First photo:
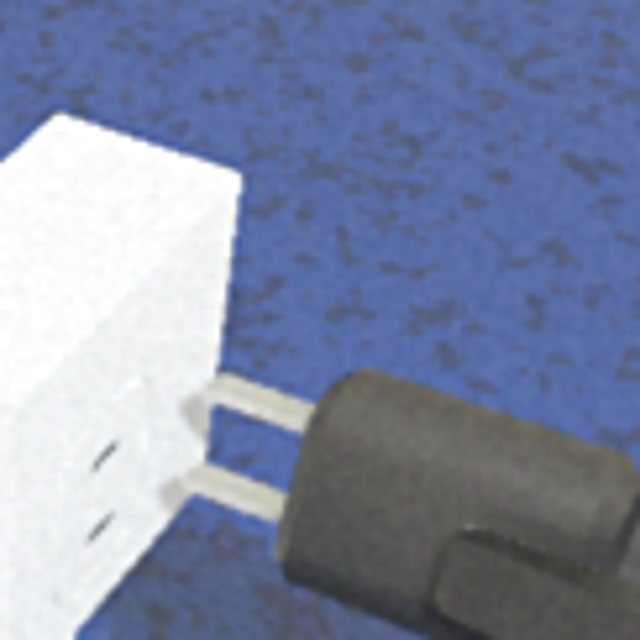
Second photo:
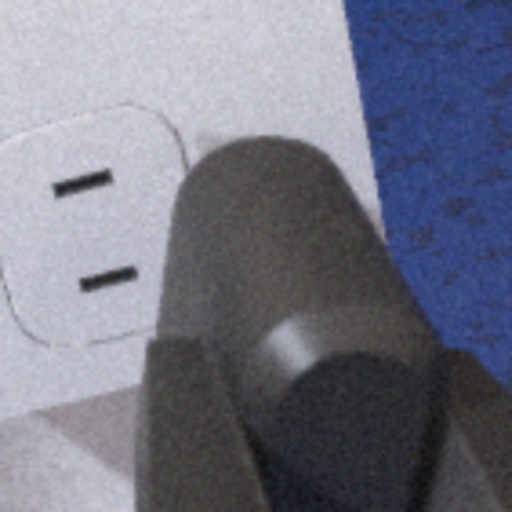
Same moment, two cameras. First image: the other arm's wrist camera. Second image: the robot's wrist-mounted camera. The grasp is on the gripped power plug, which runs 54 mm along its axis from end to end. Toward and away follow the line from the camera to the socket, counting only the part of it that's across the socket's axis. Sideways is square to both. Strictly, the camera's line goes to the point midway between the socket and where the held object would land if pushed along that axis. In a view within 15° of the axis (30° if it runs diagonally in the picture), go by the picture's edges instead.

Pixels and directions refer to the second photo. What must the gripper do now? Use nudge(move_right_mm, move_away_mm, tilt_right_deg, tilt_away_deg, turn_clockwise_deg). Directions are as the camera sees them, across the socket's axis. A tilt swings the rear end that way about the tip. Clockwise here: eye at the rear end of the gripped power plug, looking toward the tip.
nudge(-13.9, 3.0, 0, 1, -19)
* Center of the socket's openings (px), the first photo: (101, 493)
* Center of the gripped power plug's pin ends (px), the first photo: (197, 428)
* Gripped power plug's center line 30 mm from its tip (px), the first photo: (414, 508)
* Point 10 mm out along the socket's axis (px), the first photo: (170, 521)
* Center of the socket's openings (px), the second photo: (95, 232)
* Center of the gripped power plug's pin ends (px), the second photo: (216, 193)
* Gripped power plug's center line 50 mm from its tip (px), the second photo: (326, 450)
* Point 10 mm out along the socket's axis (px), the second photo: (107, 274)
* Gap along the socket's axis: 6.2 mm
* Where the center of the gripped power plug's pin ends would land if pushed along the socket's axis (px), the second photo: (206, 169)
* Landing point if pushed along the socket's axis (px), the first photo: (155, 412)
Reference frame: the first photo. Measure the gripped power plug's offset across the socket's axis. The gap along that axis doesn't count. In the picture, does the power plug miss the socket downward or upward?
It misses upward in the picture.
